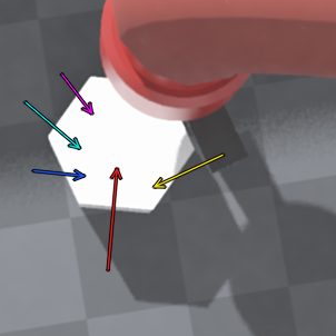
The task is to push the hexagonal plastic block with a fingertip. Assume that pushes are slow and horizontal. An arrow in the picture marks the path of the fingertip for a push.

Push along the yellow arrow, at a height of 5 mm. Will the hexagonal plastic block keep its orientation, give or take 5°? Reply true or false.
false

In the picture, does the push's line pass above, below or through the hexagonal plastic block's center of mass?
Below it

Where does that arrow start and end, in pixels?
From [223, 154] to [154, 186]
